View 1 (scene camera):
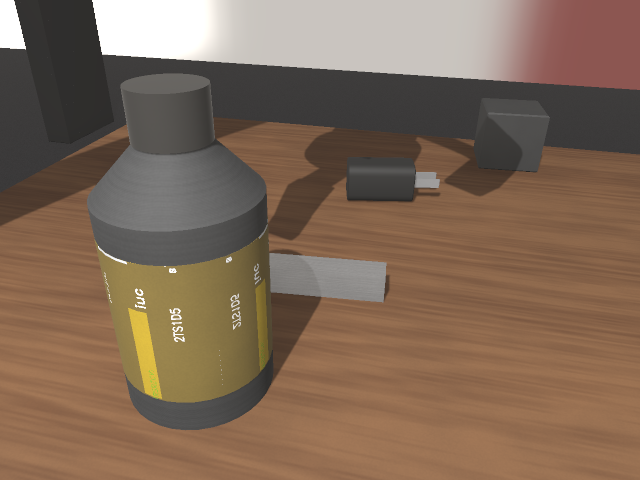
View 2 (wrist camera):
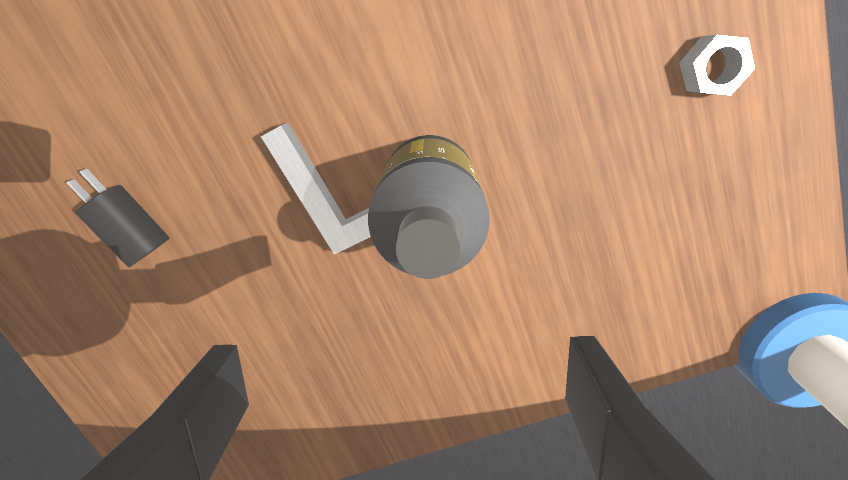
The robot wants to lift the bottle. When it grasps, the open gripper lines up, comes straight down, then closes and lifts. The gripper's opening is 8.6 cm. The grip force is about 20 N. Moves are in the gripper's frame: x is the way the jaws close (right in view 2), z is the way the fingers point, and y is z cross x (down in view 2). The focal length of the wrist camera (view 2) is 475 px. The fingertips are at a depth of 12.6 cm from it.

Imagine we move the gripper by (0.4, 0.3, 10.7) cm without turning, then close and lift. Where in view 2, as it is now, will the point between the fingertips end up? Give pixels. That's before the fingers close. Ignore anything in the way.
(424, 239)

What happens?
It's held firmly, and lifts cleanly.

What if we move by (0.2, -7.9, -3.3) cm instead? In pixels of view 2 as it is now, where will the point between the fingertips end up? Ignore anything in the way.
(376, 49)

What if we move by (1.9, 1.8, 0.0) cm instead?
(475, 423)
